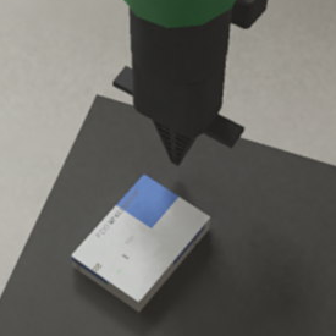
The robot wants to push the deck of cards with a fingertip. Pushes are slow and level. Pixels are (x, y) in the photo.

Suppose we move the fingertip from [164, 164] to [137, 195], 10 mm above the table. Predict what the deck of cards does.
It slides, and turns counterclockwise by about 10° (seen from above).
